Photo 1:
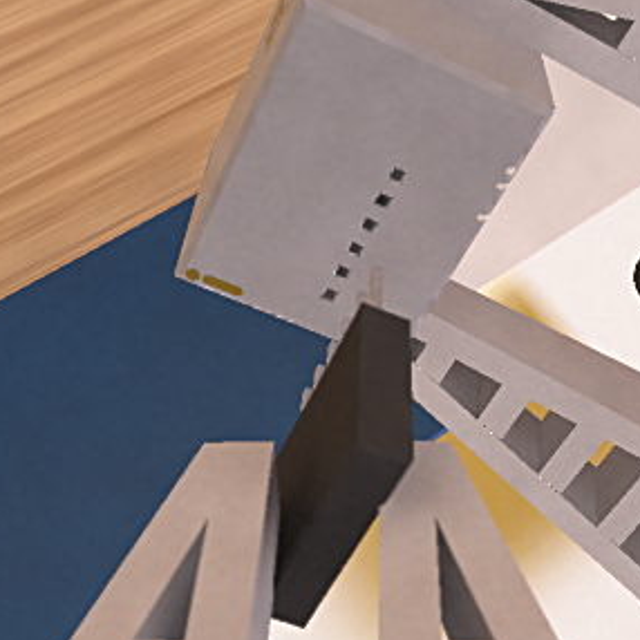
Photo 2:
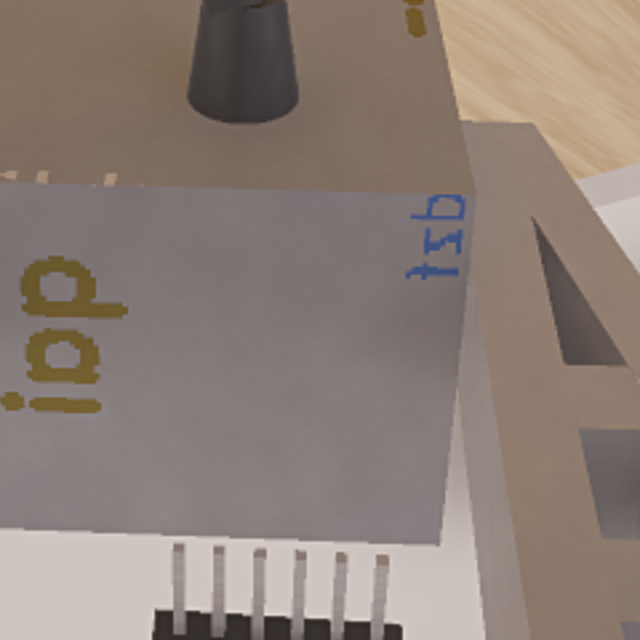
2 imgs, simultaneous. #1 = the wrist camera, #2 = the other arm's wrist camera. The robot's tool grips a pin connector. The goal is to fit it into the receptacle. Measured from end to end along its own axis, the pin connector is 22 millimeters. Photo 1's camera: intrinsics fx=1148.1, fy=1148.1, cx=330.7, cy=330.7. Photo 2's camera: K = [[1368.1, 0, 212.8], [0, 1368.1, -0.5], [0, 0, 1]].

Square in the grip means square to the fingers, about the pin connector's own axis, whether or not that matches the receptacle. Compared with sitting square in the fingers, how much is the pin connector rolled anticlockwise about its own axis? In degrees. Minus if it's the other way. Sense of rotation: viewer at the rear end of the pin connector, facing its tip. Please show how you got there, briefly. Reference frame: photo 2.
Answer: Across its tip, its midline runs from [172, 547] to [389, 560]
Square in the fingers, that would run from [187, 511] to [380, 598]
So it's rolled about 26° clockwise
Answer: -26
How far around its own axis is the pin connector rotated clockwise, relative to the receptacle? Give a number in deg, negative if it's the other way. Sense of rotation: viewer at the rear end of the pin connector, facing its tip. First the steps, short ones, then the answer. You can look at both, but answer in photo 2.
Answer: Across its tip, its midline runs from [172, 547] to [389, 560]
Matched to the receptacle, that would run from [172, 549] to [388, 558]
So it's rolled about 1° anticlockwise
Answer: -1
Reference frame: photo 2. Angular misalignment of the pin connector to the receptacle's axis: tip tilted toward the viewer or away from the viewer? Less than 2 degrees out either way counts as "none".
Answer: none
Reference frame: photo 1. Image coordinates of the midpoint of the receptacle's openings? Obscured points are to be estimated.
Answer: [362, 237]
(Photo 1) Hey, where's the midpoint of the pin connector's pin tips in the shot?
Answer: [341, 333]
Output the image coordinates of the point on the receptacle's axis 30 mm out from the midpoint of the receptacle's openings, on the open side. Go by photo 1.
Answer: [349, 493]
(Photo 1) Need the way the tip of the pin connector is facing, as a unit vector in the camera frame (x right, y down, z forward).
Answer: [0.04, -0.58, 0.81]
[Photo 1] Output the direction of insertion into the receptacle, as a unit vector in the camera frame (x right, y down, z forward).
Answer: [0.05, -0.58, 0.81]
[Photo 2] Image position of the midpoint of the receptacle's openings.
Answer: [239, 431]
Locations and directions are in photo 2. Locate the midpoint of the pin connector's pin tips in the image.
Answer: [280, 553]
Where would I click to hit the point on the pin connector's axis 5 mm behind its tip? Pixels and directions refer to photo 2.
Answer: [278, 609]
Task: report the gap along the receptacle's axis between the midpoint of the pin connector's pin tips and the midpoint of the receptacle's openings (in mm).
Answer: 10.2 mm
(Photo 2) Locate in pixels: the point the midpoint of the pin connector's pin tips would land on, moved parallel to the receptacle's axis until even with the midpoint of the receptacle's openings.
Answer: [284, 430]
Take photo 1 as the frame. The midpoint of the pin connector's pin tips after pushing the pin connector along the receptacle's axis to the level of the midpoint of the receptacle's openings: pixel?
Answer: [346, 261]
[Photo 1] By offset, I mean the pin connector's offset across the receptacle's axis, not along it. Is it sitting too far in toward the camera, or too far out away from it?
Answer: Too far out away from it
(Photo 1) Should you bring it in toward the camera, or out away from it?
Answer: In toward the camera
